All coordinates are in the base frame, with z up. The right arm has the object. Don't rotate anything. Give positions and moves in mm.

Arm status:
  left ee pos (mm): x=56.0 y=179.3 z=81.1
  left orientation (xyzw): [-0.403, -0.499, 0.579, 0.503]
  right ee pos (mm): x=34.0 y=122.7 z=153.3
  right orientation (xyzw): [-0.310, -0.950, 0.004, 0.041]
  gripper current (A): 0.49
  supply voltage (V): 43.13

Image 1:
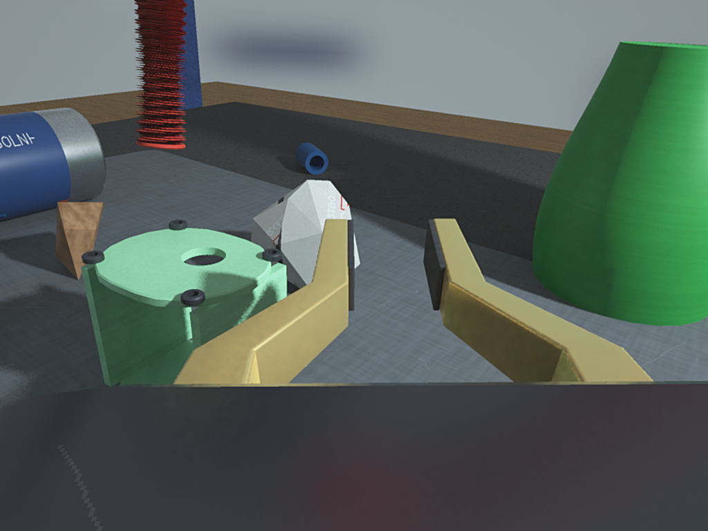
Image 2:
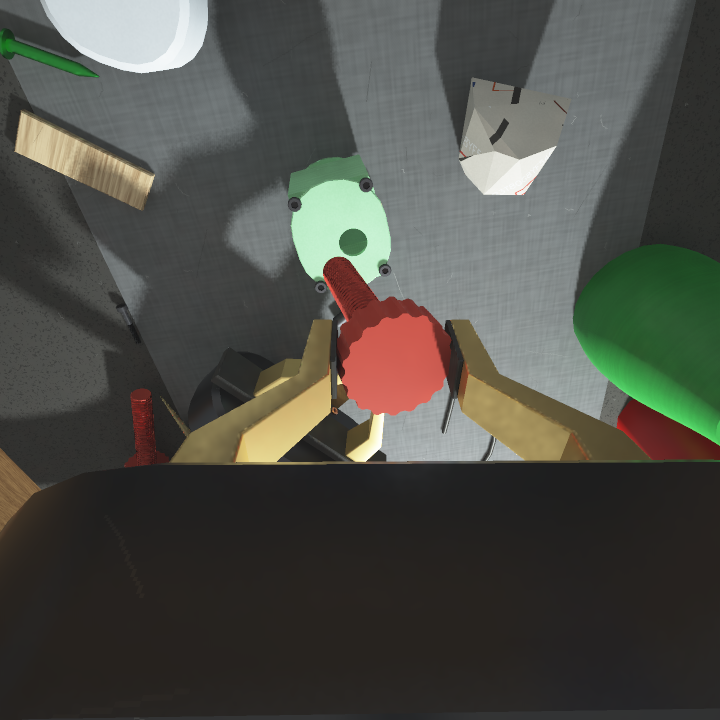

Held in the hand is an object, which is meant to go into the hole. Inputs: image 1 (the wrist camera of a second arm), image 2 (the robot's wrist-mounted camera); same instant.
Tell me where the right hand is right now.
x=34.0 y=122.7 z=153.3
